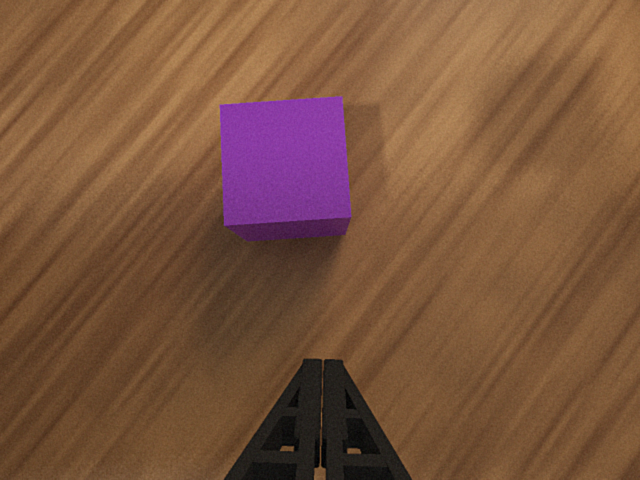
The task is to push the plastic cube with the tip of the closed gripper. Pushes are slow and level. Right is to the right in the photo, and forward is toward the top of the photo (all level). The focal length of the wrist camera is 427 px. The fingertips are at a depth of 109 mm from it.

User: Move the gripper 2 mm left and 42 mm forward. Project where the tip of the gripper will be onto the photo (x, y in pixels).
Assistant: (316, 208)

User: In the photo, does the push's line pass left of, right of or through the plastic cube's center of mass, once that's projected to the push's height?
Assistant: Right of it

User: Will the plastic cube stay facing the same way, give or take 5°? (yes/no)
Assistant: no

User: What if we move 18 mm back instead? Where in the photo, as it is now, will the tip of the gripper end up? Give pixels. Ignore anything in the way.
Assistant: (322, 445)

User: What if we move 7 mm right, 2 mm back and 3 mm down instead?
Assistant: (348, 377)

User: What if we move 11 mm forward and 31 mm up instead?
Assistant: (321, 339)

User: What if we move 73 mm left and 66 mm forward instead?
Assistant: (57, 125)

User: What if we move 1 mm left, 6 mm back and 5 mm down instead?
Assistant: (317, 392)

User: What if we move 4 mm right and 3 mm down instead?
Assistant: (339, 368)
